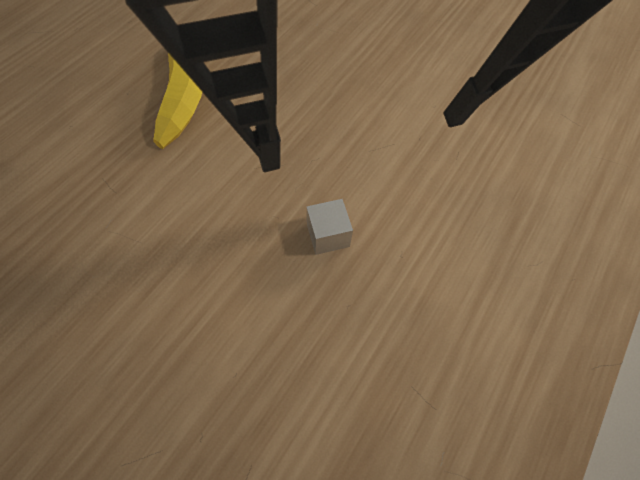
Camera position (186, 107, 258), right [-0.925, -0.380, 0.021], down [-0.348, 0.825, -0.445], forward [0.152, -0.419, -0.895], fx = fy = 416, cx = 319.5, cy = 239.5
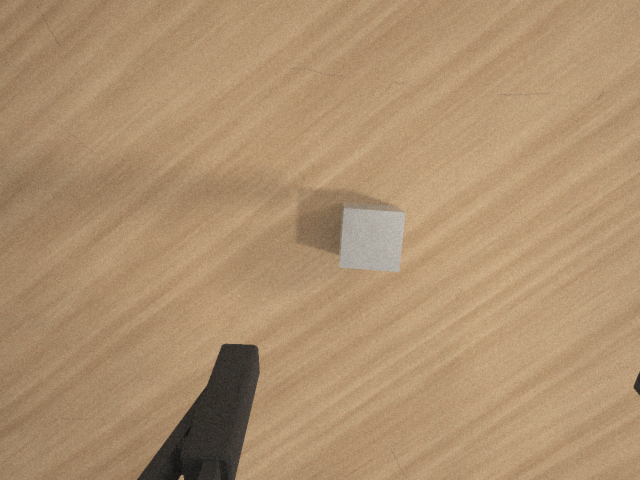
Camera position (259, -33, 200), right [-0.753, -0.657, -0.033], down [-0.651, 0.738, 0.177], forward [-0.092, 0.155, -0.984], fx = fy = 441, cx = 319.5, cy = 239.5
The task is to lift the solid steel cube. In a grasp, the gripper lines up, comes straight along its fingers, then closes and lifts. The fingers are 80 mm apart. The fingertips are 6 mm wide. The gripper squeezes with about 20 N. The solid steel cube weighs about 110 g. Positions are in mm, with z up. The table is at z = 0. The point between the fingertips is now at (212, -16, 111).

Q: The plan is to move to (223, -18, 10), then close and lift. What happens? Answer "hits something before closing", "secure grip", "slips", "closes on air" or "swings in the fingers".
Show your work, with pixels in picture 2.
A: Open fingertips: (281, 239) and (465, 244)
Their height above the table: 10 mm
Way in: clear.
The fingers overlap it by 16 mm from their tips.
Width at the pads: 24 mm
Once gripped, the pads press on it head-on.
Weight: about 110 g
Center of mass: (369, 235)
The pads can hold that.
Answer: secure grip

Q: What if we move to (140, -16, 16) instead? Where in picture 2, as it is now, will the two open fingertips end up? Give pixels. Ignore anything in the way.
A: (421, 367) and (605, 373)

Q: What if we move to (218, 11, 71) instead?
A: (212, 352) and (469, 361)

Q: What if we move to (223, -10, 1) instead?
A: (272, 249) and (447, 254)

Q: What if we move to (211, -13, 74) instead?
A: (275, 314) and (546, 323)
